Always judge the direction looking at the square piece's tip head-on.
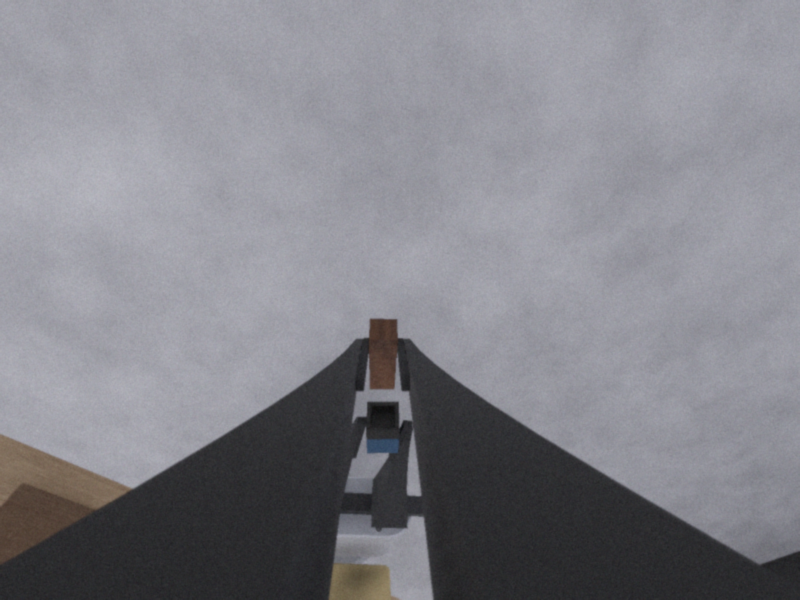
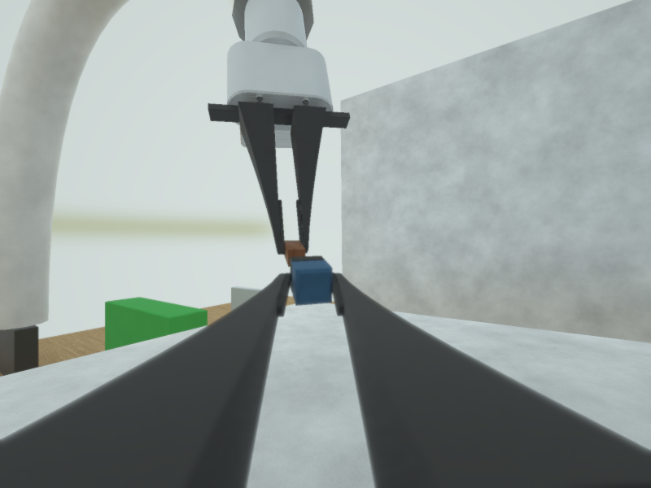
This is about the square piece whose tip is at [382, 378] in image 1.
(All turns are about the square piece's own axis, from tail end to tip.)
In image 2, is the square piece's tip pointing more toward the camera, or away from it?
Toward
